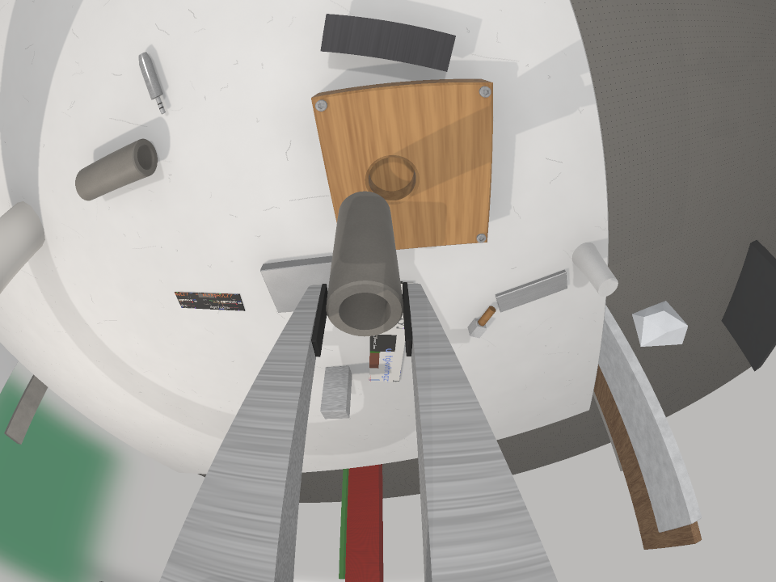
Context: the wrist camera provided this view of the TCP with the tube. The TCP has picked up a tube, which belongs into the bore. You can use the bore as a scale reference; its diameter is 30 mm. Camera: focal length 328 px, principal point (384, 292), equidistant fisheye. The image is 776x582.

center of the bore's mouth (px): (392, 180)
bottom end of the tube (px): (364, 214)
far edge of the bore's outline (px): (391, 201)
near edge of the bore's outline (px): (393, 158)
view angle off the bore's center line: 22°
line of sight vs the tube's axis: 28°
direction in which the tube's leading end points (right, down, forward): [-0.05, -0.66, 0.75]
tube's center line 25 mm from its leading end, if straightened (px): (362, 238)
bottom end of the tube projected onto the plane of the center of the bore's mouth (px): (366, 195)

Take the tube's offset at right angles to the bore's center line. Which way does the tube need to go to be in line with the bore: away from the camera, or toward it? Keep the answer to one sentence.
It needs to go toward the camera.

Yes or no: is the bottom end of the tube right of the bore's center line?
no
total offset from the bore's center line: 19.5 mm
